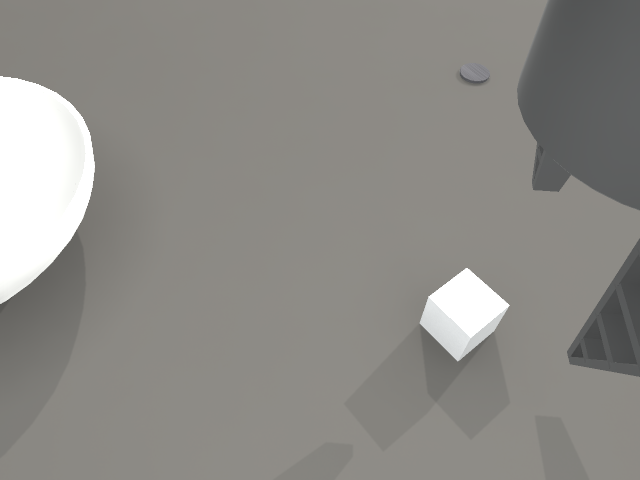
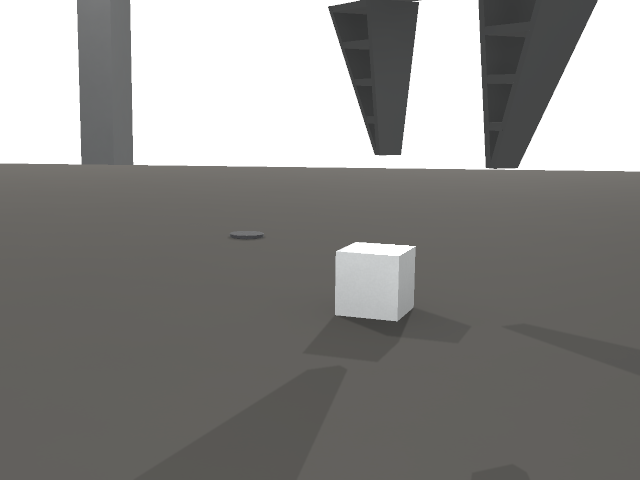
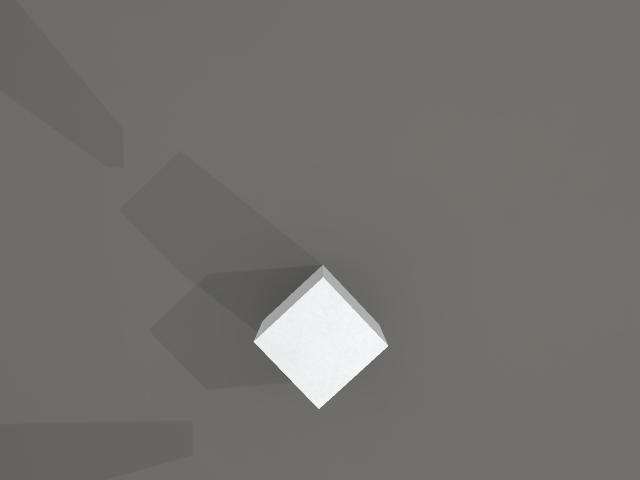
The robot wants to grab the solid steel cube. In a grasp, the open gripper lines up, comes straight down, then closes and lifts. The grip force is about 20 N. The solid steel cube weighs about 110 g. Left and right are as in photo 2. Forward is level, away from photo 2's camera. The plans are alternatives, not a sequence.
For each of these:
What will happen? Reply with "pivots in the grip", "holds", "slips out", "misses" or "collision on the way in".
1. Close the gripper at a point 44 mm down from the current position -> misses
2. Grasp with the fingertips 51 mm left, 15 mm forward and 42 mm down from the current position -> collision on the way in
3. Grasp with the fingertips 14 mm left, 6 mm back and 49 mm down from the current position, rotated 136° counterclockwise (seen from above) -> holds
